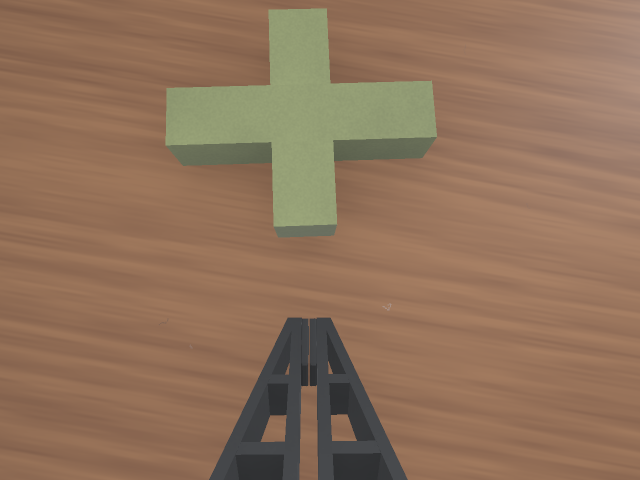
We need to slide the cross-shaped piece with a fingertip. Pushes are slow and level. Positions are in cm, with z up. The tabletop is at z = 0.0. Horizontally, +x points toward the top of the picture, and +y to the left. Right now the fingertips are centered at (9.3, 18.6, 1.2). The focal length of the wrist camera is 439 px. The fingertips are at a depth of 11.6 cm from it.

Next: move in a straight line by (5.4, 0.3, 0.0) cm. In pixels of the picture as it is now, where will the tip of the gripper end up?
(298, 136)

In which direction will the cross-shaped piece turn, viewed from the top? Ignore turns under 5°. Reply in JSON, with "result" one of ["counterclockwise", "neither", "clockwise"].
{"result": "neither"}

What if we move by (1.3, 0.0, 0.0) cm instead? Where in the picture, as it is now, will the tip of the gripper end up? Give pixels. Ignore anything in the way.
(309, 280)
